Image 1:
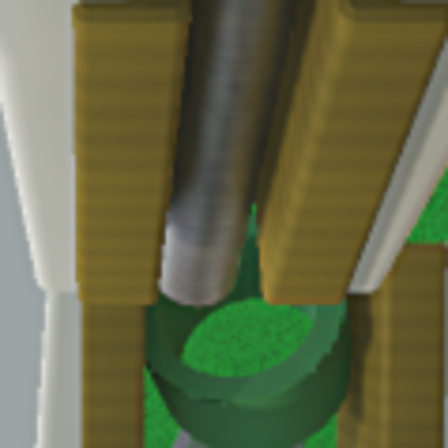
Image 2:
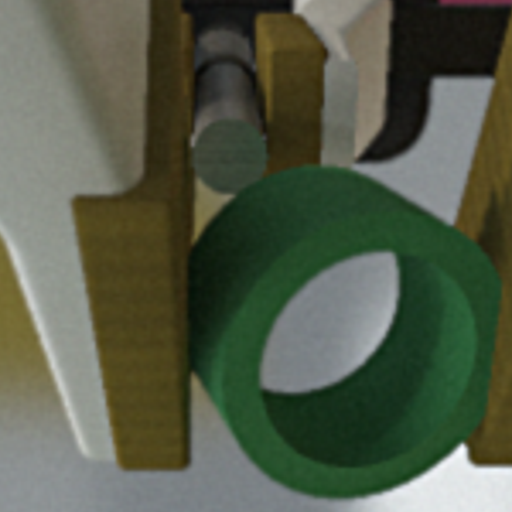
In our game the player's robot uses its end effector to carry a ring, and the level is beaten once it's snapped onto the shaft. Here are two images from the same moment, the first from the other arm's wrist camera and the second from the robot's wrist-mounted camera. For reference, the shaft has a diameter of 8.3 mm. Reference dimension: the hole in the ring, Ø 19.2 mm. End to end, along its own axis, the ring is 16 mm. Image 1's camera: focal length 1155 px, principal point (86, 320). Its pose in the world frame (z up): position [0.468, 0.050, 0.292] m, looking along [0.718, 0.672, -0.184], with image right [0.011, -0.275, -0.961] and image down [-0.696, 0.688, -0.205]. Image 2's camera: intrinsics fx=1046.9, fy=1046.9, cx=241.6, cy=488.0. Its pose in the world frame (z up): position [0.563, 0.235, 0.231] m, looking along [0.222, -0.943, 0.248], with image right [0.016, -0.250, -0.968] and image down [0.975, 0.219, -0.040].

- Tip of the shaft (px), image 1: (195, 269)
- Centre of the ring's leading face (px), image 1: (235, 303)
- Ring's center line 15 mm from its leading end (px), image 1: (252, 359)
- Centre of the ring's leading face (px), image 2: (305, 300)
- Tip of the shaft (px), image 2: (229, 157)
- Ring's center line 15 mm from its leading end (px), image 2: (364, 359)
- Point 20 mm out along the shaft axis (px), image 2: (233, 204)
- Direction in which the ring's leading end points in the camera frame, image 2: [-0.28, -0.48, 0.83]
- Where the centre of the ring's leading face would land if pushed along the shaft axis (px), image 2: (290, 235)
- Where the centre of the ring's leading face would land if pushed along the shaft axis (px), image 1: (259, 196)
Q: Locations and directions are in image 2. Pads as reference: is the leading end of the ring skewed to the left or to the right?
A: Left
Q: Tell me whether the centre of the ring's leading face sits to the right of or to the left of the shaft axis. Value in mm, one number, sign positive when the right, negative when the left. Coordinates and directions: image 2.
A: +6.9
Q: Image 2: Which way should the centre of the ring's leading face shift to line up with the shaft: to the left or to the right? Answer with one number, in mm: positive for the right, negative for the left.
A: -6.9
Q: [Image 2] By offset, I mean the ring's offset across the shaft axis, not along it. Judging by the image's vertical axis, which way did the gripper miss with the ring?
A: Down
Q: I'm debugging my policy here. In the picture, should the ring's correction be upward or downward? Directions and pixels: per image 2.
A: Upward
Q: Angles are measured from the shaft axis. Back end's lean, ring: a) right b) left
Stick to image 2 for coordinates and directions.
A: a
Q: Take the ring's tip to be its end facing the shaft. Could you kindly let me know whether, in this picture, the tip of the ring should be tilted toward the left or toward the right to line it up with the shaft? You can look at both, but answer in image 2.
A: The tip should be tilted toward the right.
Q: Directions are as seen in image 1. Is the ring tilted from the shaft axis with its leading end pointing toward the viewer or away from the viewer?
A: Toward
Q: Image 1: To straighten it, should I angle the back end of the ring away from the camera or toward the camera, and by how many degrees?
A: Toward the camera, 3 degrees
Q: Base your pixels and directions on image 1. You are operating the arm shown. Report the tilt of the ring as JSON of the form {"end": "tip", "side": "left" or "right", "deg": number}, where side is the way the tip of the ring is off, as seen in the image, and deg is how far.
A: {"end": "tip", "side": "left", "deg": 14}
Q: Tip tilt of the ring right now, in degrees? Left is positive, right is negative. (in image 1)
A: +14°
